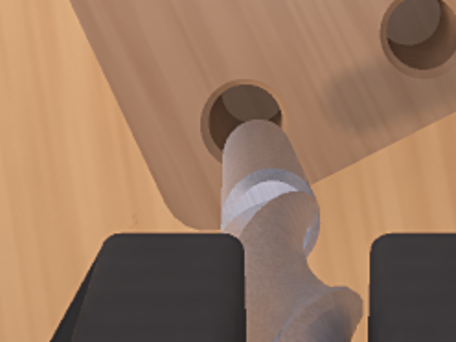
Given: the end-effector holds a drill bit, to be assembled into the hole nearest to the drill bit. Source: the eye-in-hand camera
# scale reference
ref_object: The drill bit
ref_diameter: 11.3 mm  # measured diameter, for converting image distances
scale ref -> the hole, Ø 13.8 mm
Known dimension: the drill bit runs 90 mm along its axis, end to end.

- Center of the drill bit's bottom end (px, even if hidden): [257, 154]
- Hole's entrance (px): [244, 124]
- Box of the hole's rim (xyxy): [207, 86, 282, 162]
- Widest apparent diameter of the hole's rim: 76 px
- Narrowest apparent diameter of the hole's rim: 74 px
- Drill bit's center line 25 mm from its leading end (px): [264, 191]
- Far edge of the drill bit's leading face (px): [251, 184]
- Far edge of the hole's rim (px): [236, 161]
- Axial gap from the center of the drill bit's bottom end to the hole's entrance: 14.6 mm
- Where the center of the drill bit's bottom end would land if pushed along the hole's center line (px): [262, 126]
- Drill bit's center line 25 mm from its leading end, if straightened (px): [245, 223]

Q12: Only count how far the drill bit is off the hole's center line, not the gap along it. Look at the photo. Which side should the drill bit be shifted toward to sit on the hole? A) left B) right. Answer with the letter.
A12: A

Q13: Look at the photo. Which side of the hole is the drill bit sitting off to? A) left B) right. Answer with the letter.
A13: B

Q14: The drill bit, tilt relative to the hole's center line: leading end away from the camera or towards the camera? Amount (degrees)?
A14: 10 degrees away

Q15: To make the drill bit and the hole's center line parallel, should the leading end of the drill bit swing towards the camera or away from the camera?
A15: Towards

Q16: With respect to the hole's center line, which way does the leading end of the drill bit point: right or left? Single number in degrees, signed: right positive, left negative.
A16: -4
